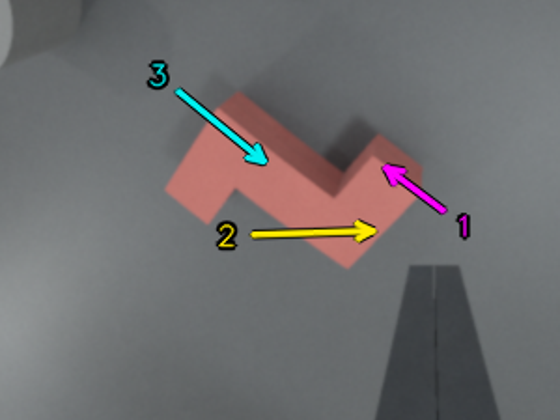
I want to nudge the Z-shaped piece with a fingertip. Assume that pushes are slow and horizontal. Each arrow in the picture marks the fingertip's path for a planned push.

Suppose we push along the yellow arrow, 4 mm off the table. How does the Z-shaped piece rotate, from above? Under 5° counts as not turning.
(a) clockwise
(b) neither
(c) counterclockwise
c
